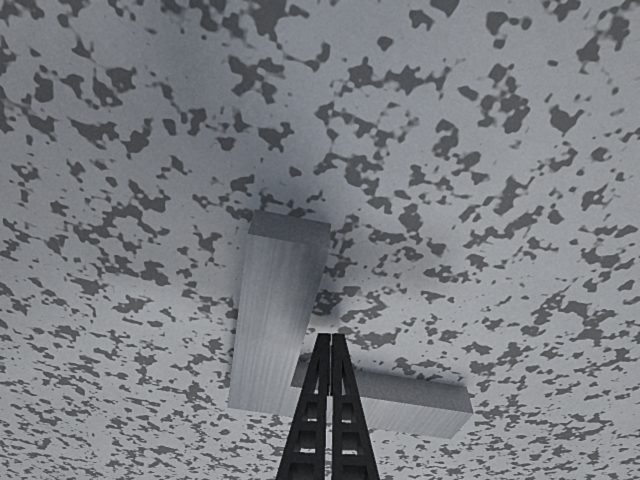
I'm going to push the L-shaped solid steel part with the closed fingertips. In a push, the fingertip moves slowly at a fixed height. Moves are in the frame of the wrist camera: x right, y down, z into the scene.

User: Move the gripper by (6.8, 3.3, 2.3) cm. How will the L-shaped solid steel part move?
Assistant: It slides along with almost no turn.
